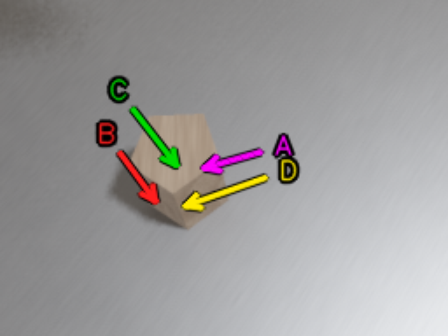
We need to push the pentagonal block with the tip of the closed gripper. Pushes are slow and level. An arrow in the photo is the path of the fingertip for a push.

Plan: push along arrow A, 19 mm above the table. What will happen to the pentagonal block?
It slides along with almost no turn.
